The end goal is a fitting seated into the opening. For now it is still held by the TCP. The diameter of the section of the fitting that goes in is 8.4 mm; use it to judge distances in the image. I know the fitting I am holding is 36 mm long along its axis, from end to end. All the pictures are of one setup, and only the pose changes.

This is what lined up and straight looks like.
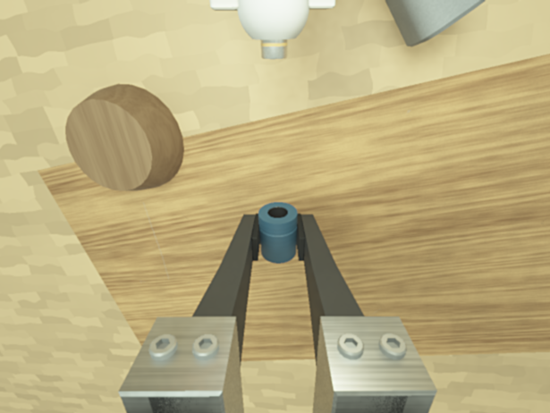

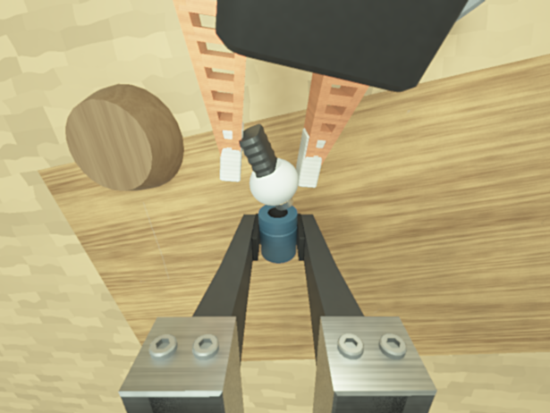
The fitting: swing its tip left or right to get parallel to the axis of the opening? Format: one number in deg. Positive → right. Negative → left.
-22
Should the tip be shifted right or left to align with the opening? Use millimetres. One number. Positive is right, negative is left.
-3.3
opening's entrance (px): [277, 212]
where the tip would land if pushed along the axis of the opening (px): [285, 208]
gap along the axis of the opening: 2.1 mm

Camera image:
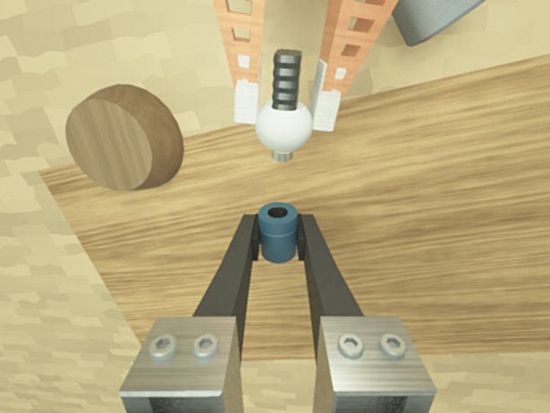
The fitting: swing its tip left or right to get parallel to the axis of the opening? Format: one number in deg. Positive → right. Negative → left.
4
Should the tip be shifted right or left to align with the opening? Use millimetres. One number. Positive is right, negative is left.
-2.1
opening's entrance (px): [277, 212]
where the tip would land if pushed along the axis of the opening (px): [282, 211]
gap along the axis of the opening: 26.1 mm

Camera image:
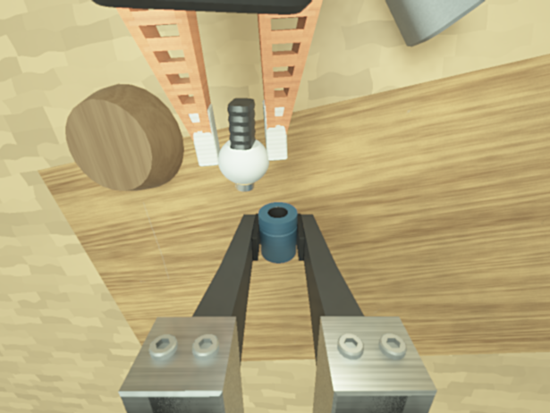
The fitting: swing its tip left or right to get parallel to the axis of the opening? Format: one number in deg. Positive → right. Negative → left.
3
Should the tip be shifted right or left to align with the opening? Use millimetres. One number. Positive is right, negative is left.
13.8
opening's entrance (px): [277, 212]
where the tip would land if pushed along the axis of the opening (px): [246, 205]
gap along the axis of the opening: 9.8 mm

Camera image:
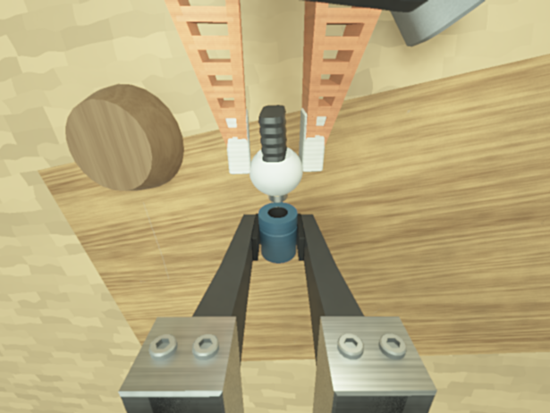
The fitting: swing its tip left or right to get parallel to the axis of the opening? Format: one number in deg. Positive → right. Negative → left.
-2
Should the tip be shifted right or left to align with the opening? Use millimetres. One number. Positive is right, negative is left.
-0.2
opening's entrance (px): [277, 212]
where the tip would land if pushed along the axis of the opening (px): [278, 214]
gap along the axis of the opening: 8.8 mm

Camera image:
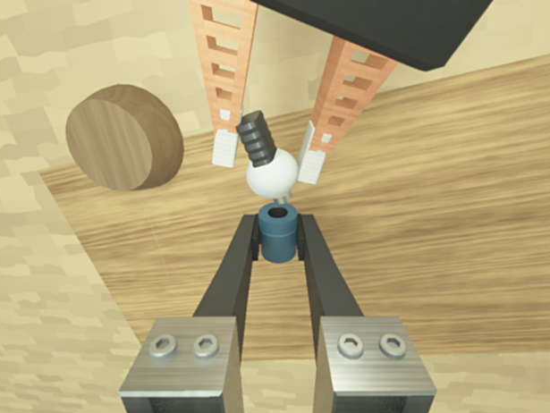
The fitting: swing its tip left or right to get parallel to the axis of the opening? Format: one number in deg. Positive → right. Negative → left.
-20
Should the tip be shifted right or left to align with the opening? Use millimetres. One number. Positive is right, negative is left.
-2.5
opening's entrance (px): [277, 212]
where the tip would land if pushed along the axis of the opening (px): [283, 214]
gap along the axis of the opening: 8.1 mm

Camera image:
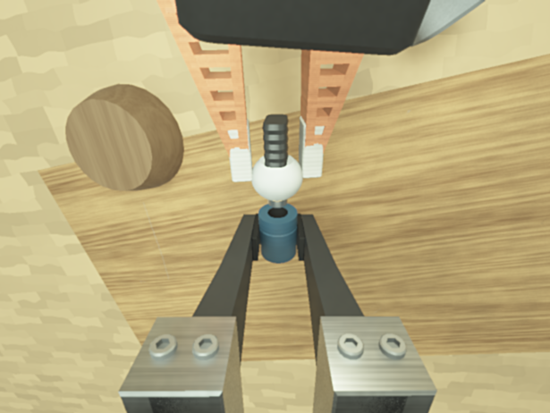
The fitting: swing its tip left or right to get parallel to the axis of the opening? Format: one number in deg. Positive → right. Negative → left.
0
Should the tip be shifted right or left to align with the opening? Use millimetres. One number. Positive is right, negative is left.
0.0
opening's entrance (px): [277, 212]
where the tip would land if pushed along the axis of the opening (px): [277, 212]
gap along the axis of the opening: 5.0 mm

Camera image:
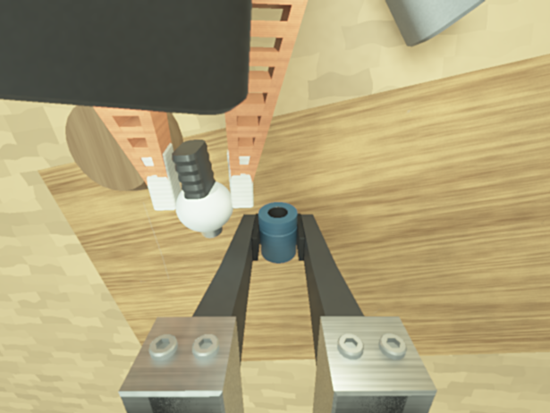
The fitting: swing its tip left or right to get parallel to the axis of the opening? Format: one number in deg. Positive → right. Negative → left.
-4
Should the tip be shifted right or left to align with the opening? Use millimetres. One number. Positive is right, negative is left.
28.1
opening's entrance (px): [277, 212]
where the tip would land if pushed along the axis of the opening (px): [212, 232]
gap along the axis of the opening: 0.4 mm
